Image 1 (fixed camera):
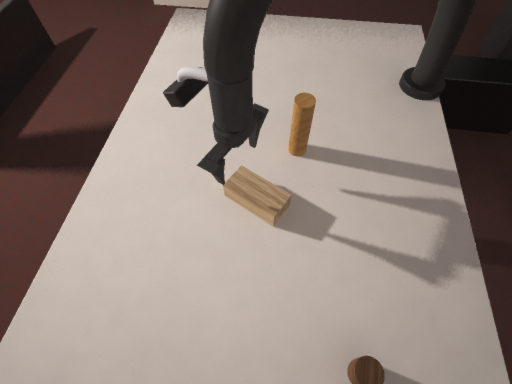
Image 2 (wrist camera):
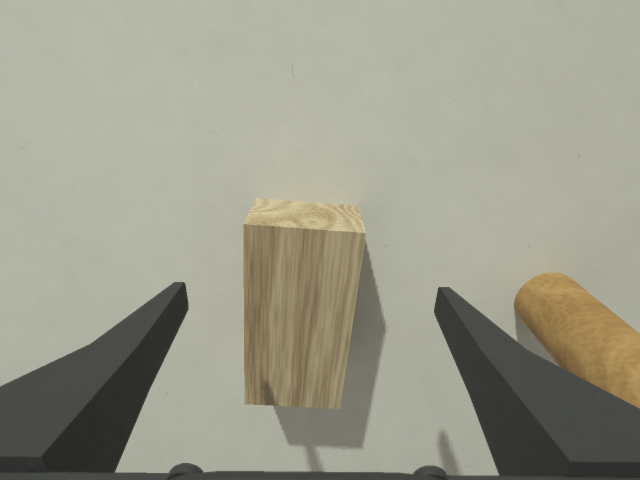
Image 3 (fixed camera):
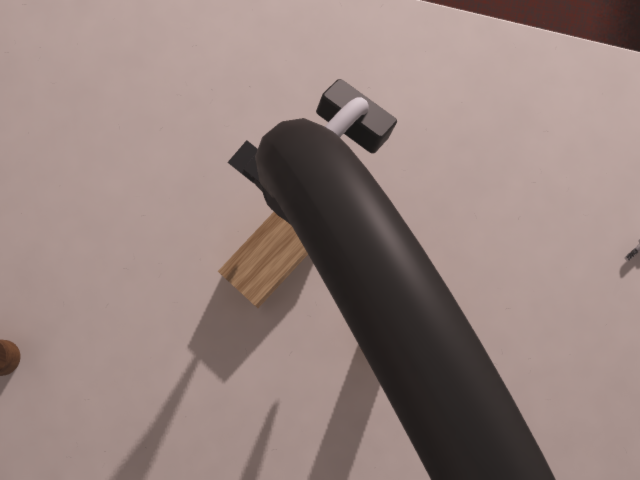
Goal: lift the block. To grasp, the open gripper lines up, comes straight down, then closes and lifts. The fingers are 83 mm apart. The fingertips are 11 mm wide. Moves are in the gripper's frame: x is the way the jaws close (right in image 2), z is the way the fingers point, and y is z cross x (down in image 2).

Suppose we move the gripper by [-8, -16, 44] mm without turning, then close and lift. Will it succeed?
No.
